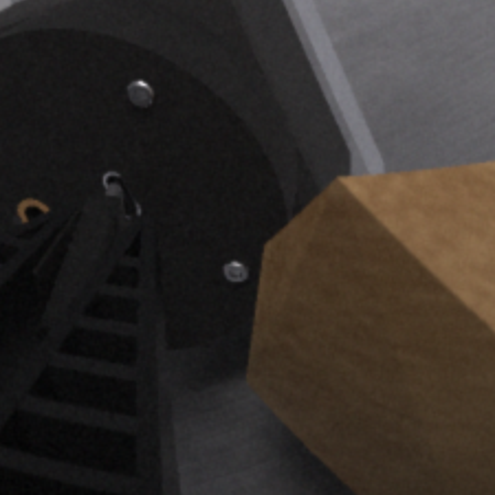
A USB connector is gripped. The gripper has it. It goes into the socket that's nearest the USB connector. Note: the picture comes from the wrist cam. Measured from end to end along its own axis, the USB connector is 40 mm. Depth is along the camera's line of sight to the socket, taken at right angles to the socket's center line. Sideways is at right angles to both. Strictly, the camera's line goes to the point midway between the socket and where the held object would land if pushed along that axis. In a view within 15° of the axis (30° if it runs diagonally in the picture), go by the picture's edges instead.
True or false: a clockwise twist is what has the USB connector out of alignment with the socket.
True
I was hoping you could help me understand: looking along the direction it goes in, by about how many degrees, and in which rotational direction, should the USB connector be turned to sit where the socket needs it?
22° counterclockwise
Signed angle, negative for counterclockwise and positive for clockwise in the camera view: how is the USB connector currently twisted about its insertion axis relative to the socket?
22°
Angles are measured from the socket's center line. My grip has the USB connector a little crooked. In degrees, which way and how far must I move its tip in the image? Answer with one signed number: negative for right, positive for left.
-8°
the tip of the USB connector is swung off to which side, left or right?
left
